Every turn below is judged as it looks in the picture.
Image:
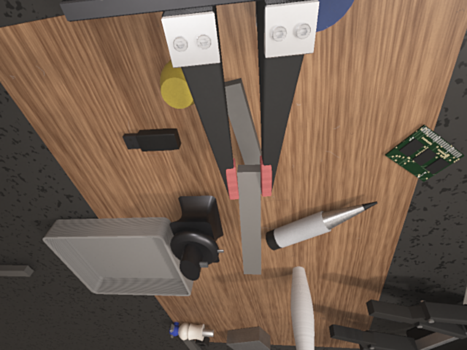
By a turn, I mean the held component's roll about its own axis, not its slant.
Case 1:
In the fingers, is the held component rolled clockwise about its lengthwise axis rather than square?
Yes
